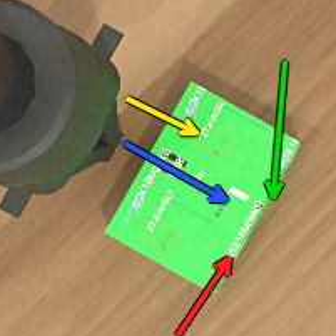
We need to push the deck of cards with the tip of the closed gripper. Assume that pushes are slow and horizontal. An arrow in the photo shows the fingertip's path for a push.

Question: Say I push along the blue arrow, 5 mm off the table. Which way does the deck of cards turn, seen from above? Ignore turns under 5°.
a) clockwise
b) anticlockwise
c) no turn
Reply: c
